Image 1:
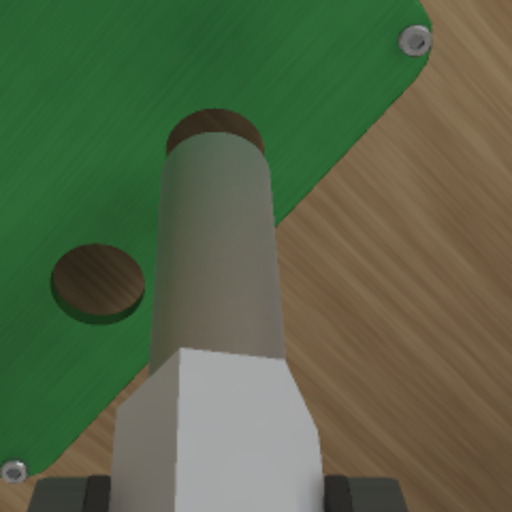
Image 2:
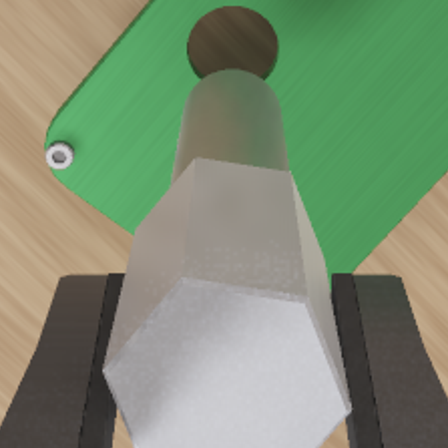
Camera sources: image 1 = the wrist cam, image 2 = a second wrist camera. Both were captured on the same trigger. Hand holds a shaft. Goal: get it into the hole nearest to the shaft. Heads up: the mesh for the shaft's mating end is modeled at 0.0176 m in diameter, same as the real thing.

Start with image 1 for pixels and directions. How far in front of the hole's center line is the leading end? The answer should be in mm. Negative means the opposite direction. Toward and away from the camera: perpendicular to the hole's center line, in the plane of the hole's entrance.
+5
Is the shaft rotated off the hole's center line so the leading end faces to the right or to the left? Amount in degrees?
Left, 0.4°
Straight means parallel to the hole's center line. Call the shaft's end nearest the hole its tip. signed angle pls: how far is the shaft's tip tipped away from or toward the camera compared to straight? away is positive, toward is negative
-7.2°
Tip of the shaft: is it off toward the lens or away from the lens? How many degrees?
Toward the lens, 7.2°
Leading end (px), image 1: x=215, y=178
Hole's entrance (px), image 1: x=215, y=154
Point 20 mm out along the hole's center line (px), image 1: x=214, y=206
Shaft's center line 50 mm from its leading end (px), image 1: x=218, y=407
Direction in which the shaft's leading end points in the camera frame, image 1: [-0.01, -0.48, 0.88]
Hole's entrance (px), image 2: x=232, y=49
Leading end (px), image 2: x=232, y=117
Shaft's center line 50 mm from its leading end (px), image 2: x=230, y=237
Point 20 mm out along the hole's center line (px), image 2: x=233, y=90
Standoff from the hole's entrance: 20 mm
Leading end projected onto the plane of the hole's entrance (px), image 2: x=232, y=74
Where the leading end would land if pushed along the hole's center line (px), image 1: x=215, y=128
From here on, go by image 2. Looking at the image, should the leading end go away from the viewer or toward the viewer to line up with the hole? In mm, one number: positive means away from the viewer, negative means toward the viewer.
-5
